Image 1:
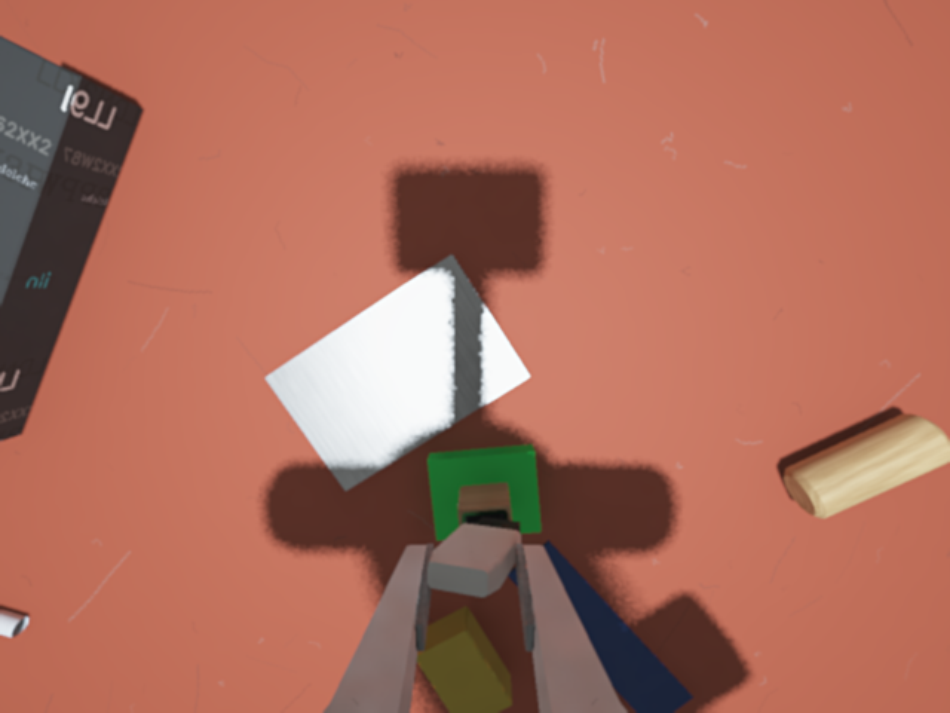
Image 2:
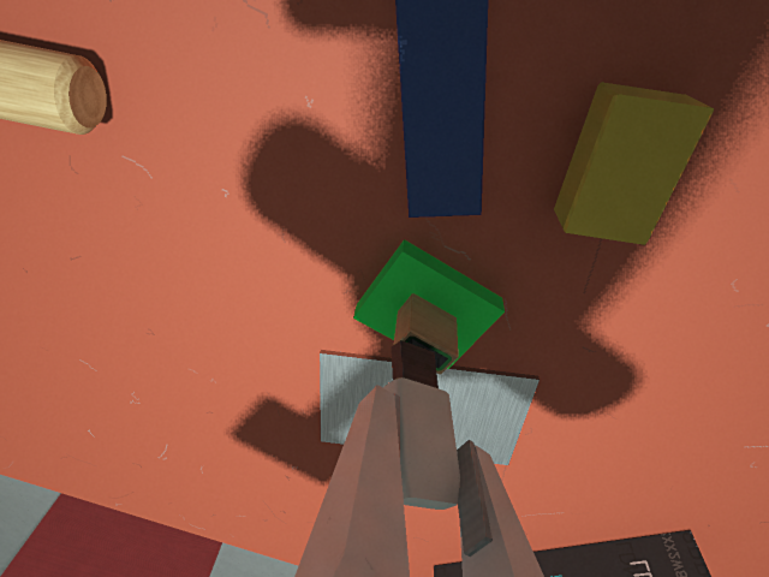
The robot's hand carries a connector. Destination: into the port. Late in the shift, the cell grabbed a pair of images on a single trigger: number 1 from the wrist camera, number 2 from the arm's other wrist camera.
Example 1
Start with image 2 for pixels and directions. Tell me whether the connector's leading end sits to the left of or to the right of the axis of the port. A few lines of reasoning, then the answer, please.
Tip at (412, 349), port at (425, 353)
Gap along the axis ≈ 2.2 mm
Pushed straight in, it lands at (413, 344)
Its miss has a component of 12.9 px to the left
Scale that way ≈ 3.6 px/mm
Offset = 12.9 / 3.6 = 3.6 mm
Answer: left

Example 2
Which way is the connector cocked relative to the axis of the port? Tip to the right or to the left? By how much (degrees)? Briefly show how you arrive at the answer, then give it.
Tip at (412, 349)
30 mm back along its center line: (422, 460)
If it were straight, that would be at (406, 439)
The difference has a component of 17.9 px to the right
At about 4.41 px/mm, that's 17.9 / 4.41 = 4.1 mm
Its rear end leans asin(4.1 / 30) = 8° that way, so its tip points to the left
Answer: 8° left

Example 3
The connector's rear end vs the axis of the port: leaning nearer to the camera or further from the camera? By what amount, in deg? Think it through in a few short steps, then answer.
If it were straight, the connector would be seen about 41° from end-on
It's seen about 60° from end-on
Its rear end leans 60 - 41 = 19° further from the camera, so its tip points nearer to the camera
Answer: 19° further

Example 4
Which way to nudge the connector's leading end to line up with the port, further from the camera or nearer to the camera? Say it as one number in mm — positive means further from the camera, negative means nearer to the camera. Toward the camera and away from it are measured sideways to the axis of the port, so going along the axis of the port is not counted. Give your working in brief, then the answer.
Image 2: tip at (412, 349), port at (425, 353)
Image 1: tip at (501, 526), port at (485, 521)
Let g be the gap along the axis, d the offset away from image 2's camera, and s the offset to the right in image 2
s ≈ -3.6 mm
In image 2 it looks -1.1 mm out along the axis: 0.67 g + 0.75 d + 0.02 s = -1.1
In image 1 it looks 1.5 mm out along the axis: 0.46 g - 0.72 d + 0.52 s = 1.5
Solving: g = 2.2 mm, d = -3.3 mm
Answer: 3.3

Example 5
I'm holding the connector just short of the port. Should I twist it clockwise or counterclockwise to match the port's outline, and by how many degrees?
Counterclockwise, 6 degrees.

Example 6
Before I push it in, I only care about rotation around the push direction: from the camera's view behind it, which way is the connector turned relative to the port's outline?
Clockwise
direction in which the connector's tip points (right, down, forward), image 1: [0.31, 0.03, 0.95]
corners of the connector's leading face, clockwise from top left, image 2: (390, 346), (400, 339), (434, 351), (424, 358)
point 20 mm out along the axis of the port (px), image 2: (423, 408)
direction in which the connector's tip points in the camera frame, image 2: [-0.04, -0.79, 0.61]
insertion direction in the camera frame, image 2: [0.10, -0.56, 0.82]
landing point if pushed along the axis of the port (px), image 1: (500, 523)

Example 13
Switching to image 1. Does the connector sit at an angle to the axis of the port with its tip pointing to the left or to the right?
right
